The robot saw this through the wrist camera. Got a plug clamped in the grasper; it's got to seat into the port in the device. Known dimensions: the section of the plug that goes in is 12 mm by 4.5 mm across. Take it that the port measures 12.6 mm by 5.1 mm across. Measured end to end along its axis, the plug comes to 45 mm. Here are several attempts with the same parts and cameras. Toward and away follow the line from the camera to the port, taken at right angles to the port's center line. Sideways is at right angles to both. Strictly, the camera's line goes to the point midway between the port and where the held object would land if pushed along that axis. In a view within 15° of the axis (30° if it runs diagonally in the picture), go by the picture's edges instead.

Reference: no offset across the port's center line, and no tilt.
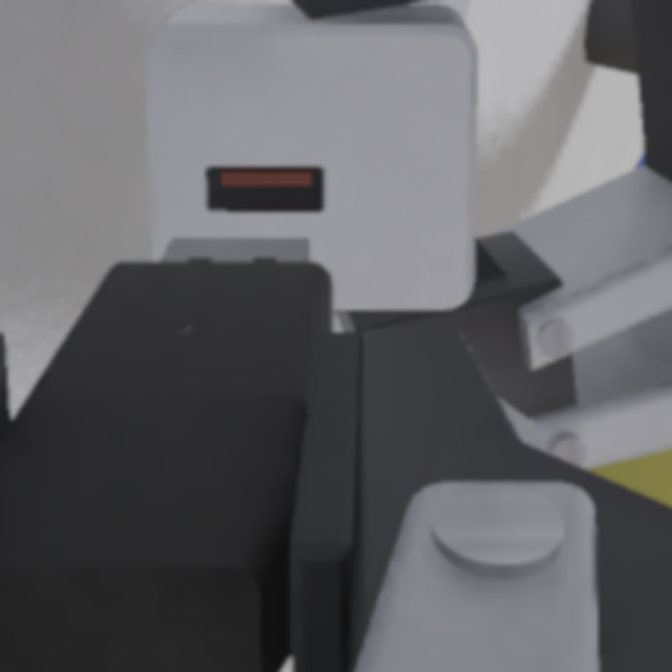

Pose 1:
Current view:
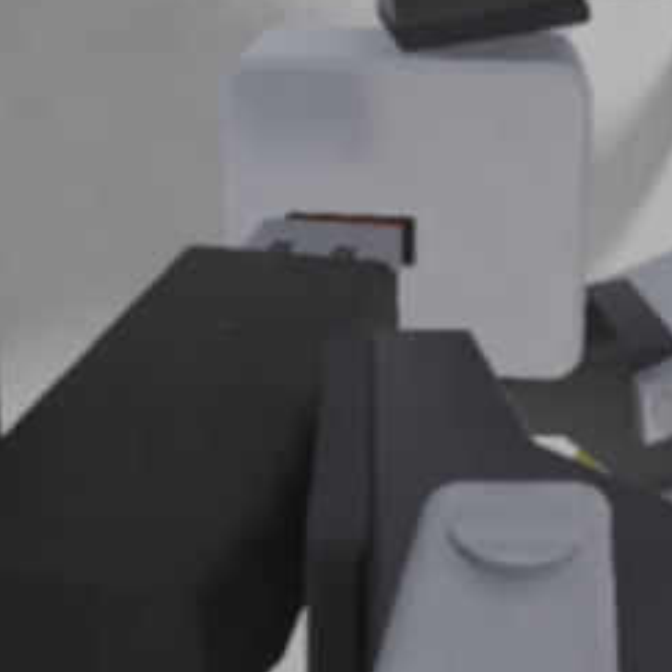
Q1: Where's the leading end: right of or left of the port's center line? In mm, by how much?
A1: 1.3 mm left

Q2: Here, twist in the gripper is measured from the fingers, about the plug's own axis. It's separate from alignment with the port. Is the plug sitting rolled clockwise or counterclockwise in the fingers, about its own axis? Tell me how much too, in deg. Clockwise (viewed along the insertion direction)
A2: 1 deg counterclockwise

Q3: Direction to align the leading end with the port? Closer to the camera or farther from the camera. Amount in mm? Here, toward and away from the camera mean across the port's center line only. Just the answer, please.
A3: 3.0 mm farther

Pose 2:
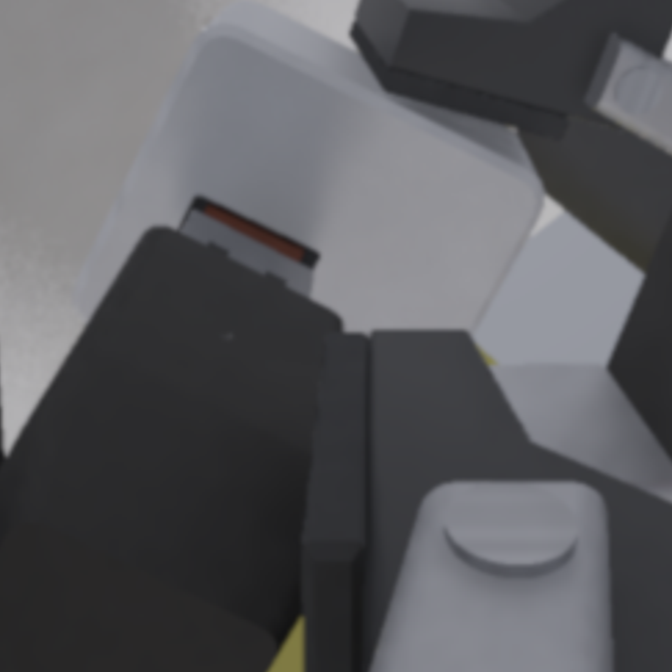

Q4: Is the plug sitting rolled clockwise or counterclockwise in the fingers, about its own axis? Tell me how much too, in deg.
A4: 29 deg clockwise

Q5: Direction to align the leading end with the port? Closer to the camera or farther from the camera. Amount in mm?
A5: 0.2 mm closer

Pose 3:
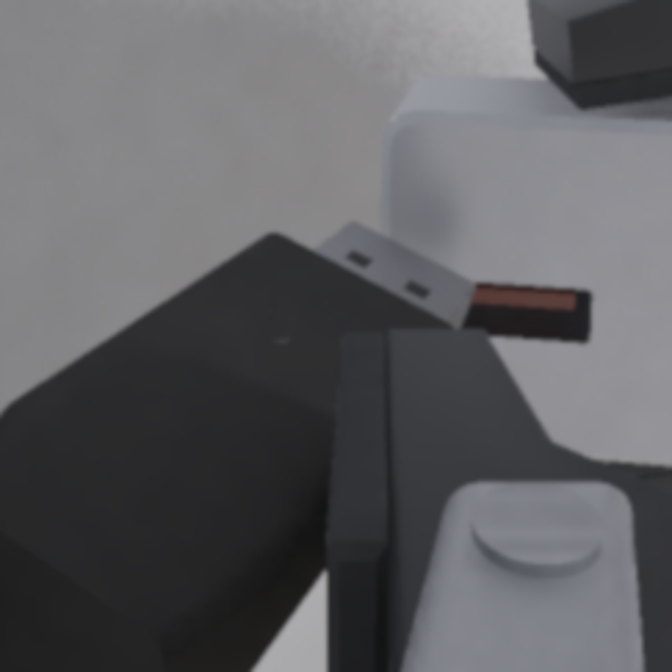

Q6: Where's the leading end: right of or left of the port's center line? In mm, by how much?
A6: 10.1 mm left

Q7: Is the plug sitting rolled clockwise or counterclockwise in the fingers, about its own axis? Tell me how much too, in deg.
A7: 19 deg clockwise

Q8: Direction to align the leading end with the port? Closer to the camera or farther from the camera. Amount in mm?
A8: 2.8 mm farther

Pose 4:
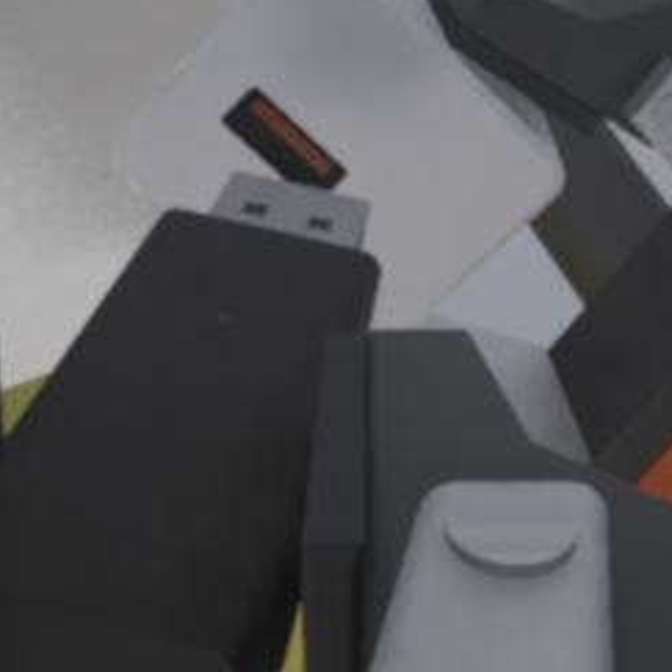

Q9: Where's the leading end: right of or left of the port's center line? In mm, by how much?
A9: 3.0 mm right

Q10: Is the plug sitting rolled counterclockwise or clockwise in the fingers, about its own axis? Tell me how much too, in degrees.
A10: 10 deg clockwise

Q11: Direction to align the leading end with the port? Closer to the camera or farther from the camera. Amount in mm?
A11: 0.6 mm closer

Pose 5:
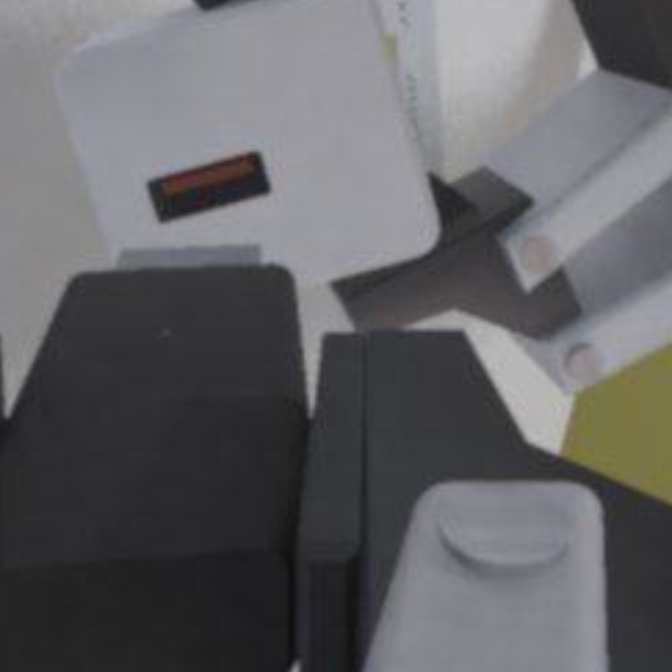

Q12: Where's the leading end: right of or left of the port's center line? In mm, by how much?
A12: 1.3 mm right

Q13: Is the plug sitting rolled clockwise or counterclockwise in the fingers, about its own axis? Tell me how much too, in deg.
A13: 0 deg

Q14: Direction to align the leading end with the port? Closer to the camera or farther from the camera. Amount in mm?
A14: 0.7 mm closer

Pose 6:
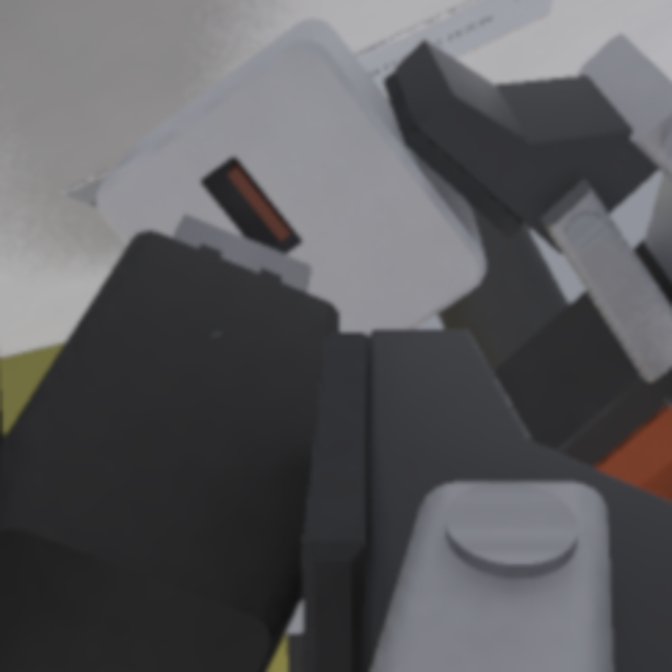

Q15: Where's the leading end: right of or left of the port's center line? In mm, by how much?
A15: 0.5 mm right

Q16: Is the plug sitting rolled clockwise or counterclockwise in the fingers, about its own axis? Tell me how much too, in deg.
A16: 23 deg clockwise

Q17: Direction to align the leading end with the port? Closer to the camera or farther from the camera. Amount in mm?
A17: 4.3 mm farther

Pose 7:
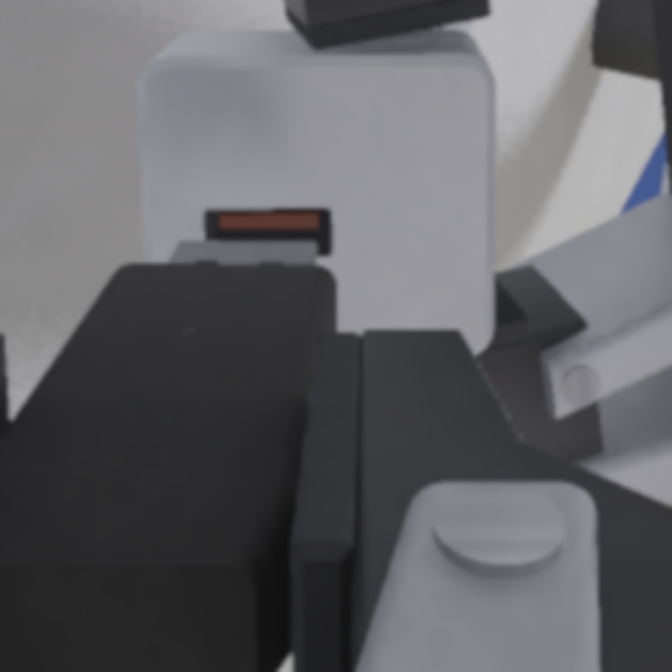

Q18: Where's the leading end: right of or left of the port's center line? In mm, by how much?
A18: 0.9 mm left

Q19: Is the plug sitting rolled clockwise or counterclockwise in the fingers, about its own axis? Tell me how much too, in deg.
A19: 0 deg

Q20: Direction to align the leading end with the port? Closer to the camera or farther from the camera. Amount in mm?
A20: 1.2 mm farther
